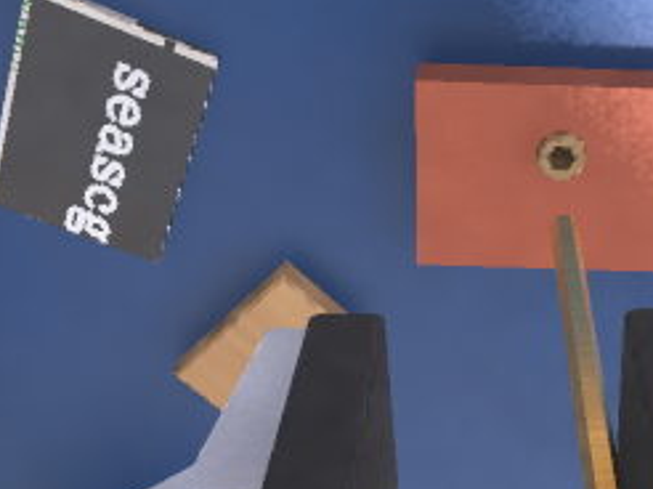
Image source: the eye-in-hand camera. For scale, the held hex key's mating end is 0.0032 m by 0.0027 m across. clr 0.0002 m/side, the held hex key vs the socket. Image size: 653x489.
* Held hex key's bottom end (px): [563, 225]
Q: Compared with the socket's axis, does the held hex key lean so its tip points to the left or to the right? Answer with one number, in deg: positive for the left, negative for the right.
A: 1
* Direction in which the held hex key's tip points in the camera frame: [-0.02, -0.60, 0.80]
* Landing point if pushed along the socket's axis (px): [556, 158]
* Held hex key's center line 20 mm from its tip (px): [577, 316]
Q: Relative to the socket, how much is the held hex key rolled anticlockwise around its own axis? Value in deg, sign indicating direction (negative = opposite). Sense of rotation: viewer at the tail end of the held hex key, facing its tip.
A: 3
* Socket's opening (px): [561, 158]
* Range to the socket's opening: 15.0 cm
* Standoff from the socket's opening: 18.9 mm
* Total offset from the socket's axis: 0.6 mm
